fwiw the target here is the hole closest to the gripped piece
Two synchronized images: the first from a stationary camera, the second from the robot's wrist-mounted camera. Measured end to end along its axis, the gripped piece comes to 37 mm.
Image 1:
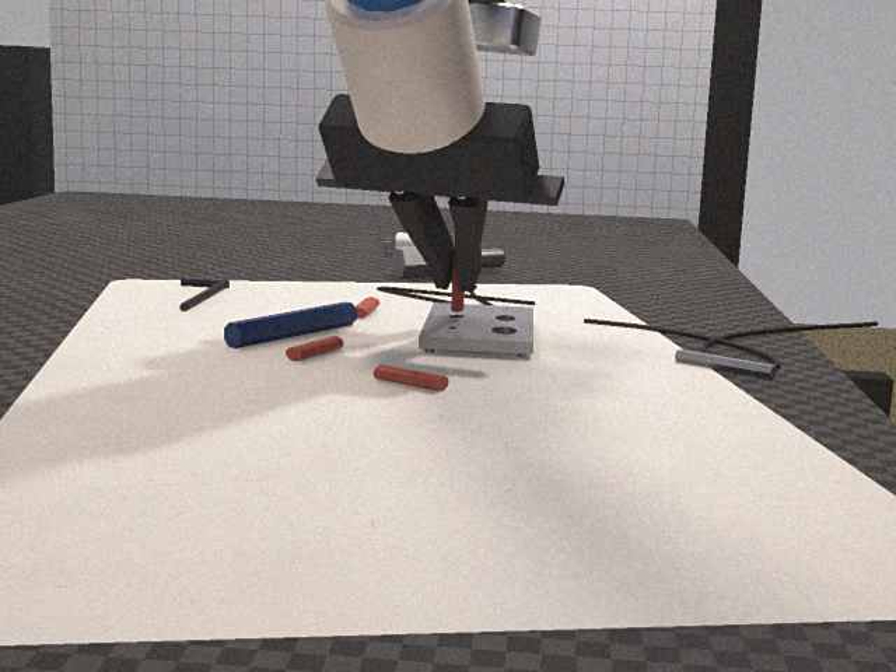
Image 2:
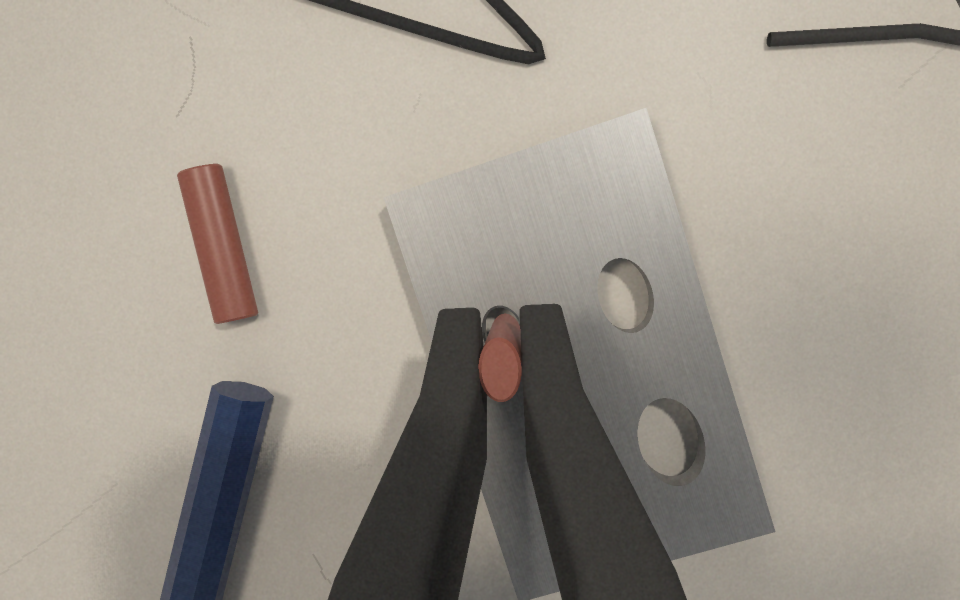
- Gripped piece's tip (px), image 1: (457, 310)
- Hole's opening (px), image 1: (456, 315)
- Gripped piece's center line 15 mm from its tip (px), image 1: (458, 284)
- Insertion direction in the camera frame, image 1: [-0.04, 0.98, 0.21]
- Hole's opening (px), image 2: (503, 334)
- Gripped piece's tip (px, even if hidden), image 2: (506, 337)
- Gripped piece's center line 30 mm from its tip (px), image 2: (501, 363)
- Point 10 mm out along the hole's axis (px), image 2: (502, 340)
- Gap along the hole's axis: 3 mm
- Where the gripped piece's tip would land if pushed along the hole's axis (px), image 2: (506, 335)
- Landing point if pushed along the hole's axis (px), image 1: (457, 315)

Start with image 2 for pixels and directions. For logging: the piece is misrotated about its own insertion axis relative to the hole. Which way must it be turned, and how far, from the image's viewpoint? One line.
counterclockwise 15.2 degrees

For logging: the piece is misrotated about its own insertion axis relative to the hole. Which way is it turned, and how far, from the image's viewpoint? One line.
clockwise 15.2 degrees

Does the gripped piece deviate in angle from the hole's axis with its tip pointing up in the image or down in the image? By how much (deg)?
0.0°

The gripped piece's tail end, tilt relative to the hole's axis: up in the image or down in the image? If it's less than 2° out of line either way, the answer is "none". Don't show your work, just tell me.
none

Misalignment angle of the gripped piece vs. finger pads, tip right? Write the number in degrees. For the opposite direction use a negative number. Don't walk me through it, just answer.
0.6

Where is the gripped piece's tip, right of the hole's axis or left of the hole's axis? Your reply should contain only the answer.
Right

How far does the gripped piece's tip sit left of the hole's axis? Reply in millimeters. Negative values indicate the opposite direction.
-1

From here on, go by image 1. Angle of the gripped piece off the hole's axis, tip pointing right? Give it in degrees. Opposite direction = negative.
0.0
